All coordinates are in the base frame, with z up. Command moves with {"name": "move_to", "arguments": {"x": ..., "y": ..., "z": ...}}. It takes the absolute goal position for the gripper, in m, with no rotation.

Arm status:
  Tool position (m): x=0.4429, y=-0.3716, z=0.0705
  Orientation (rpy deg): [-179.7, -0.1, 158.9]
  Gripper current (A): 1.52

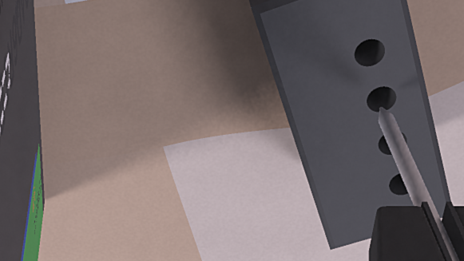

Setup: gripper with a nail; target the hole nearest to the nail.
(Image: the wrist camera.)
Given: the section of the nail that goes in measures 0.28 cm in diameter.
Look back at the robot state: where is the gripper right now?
x=0.4429, y=-0.3716, z=0.0705

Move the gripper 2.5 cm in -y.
{"name": "move_to", "arguments": {"x": 0.4429, "y": -0.3966, "z": 0.0705}}
